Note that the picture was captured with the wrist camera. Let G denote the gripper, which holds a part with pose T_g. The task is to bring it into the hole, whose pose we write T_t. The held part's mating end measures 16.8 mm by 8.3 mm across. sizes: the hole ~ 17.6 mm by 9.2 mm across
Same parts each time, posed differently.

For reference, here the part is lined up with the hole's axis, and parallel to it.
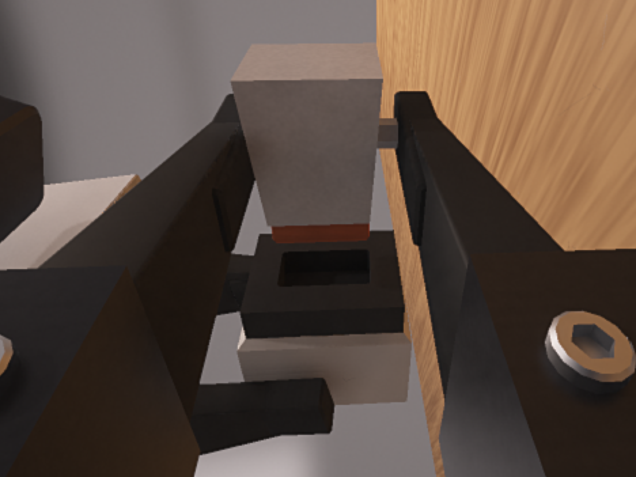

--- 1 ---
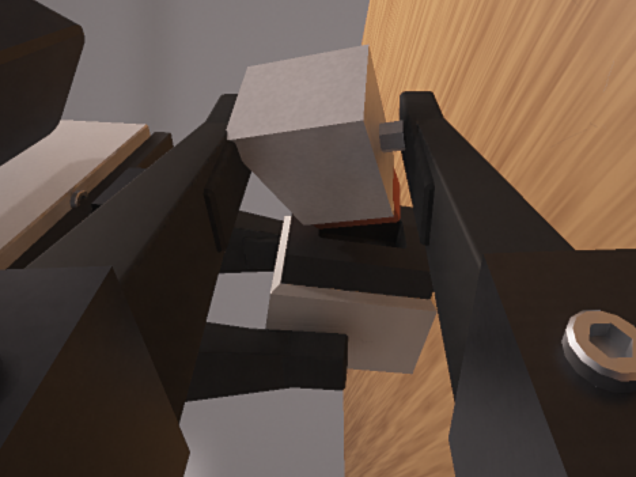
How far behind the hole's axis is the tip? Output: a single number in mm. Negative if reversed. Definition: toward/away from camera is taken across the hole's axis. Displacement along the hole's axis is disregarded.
-0.3
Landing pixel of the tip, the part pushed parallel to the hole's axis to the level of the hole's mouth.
[354, 227]
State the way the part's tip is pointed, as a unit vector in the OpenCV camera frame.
[0.25, 0.61, 0.75]
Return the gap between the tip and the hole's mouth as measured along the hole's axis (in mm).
4.9
